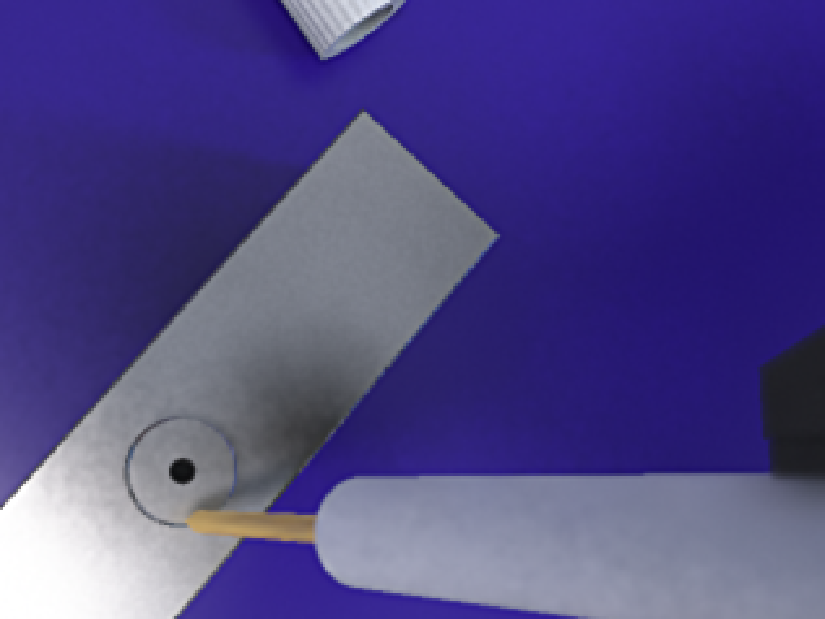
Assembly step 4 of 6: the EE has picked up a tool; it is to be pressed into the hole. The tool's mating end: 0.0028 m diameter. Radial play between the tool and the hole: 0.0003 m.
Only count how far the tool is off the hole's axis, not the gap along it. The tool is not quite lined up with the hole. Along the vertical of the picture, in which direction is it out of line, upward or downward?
Downward
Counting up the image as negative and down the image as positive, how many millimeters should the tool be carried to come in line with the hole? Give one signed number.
-6 mm
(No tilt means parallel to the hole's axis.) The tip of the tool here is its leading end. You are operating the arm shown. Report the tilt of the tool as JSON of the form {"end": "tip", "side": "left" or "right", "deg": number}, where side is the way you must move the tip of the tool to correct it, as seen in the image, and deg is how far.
{"end": "tip", "side": "right", "deg": 18}
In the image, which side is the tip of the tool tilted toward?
Left
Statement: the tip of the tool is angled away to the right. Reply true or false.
false
